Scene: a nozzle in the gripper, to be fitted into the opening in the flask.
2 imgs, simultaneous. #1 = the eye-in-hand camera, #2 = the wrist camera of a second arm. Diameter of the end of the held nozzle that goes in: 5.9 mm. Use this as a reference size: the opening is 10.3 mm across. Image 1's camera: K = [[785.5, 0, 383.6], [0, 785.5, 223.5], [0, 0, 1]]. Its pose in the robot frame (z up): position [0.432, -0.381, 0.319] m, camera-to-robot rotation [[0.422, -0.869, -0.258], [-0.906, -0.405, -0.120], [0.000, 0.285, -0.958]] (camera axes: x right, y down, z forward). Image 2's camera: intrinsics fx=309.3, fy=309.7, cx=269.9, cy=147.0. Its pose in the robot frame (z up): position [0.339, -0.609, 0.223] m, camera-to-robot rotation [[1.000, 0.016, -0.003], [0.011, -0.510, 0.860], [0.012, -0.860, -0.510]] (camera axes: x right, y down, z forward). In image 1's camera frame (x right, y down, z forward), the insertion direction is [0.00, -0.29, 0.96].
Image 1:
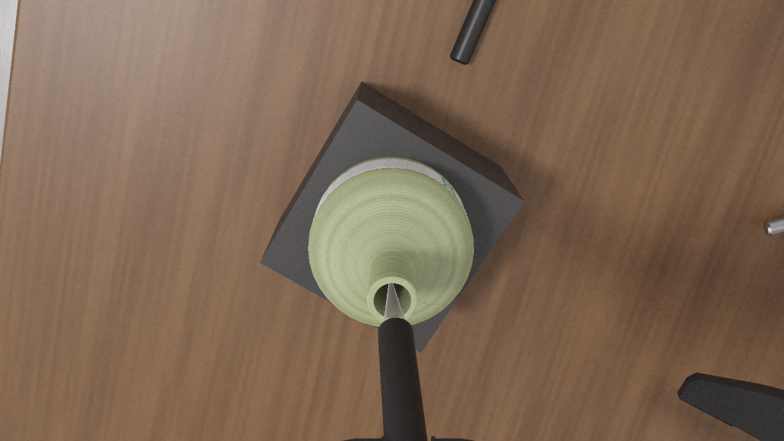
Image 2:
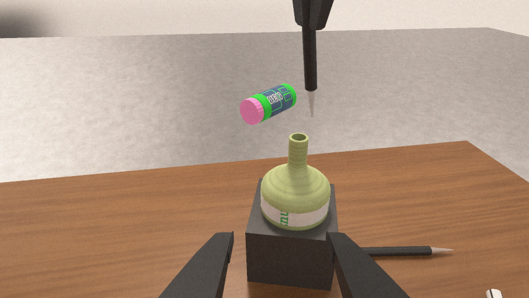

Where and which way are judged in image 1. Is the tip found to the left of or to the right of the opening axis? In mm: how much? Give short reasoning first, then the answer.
Tip at (390, 284), opening at (392, 300)
Gap along the axis ≈ 13.3 mm
Pushed straight in, it lands at (390, 266)
Its miss has a component of 1.1 px to the left
Scale that way ≈ 3.68 px/mm
Offset = 1.1 / 3.68 = 0.3 mm
Answer: Left, 0.3 mm

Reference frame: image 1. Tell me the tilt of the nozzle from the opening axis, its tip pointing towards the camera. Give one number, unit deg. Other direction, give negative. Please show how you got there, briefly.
If it were straight, the nozzle would be seen about 21° from end-on
It's seen about 30° from end-on
Its tail end leans 30 - 21 = 9° further from the camera, so its tip points nearer to the camera
Answer: 9

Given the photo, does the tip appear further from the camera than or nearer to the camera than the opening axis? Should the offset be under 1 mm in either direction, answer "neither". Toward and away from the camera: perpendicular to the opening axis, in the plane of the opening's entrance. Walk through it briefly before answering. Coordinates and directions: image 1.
Image 1: tip at (390, 284), opening at (392, 300)
Image 2: tip at (312, 117), opening at (298, 137)
Let g be the gap along the axis, d the offset away from image 1's camera, and s the offset to the right in image 1
s ≈ -0.3 mm
In image 1 it looks -4.2 mm out along the axis: 0.38 g + 0.93 d = -4.2
In image 2 it looks 14.4 mm out along the axis: 0.88 g - 0.25 d - 0.4 s = 14.4
Solving: g = 13.4 mm, d = -10.0 mm
Answer: Nearer
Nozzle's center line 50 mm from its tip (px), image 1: (402, 410)
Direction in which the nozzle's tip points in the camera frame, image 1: [-0.04, -0.43, 0.90]
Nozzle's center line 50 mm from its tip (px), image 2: (309, 45)
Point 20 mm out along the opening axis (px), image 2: (300, 110)
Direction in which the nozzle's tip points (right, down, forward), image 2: [0.11, 0.80, 0.59]
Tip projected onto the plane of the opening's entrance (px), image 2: (310, 134)

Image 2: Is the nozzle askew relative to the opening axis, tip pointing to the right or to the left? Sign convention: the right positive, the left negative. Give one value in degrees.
6

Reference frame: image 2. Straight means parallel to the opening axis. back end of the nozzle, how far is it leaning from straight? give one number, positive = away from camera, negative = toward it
-7°

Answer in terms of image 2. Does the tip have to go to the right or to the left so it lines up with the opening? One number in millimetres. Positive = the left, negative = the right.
8.1

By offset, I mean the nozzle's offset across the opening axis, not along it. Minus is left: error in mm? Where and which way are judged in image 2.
8.1 mm
